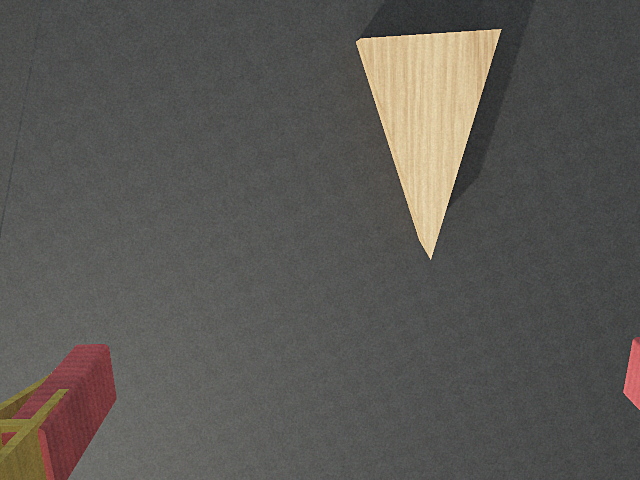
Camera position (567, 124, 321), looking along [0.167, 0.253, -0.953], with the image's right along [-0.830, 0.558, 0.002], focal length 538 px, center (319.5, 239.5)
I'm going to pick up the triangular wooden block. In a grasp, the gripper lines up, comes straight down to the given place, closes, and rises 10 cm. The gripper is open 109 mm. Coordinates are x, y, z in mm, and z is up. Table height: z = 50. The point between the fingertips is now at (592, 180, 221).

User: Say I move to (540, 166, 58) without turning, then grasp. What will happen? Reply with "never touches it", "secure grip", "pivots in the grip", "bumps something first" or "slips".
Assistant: secure grip

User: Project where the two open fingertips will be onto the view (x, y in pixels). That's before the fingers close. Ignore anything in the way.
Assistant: (300, 114) and (528, 111)
